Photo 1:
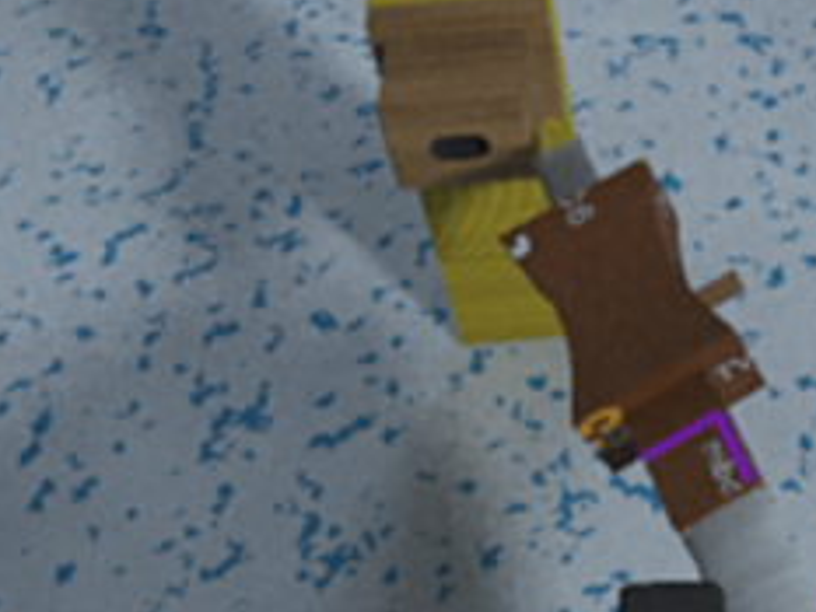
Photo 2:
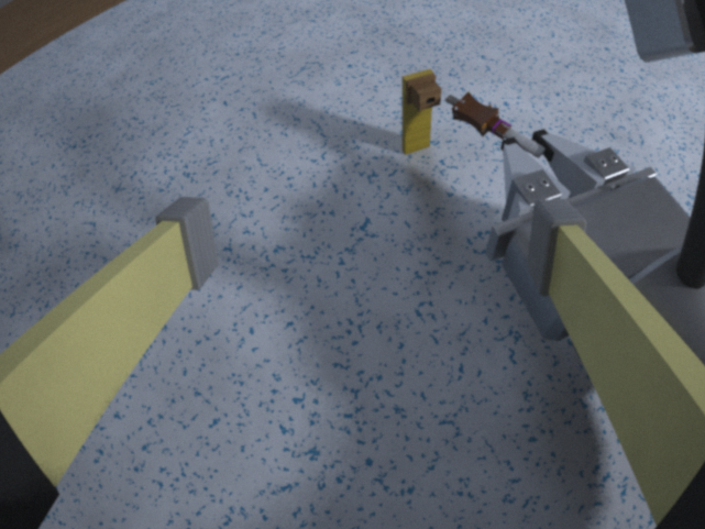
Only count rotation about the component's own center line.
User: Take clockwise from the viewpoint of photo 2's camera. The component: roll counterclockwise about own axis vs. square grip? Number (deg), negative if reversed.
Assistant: 15
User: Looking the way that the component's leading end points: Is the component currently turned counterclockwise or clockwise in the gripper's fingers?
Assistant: Counterclockwise
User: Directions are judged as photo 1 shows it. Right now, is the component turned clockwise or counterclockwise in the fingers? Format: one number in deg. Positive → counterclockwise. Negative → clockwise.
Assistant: 15
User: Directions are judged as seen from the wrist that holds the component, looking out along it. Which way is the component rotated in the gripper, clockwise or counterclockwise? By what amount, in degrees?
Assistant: 15 degrees counterclockwise
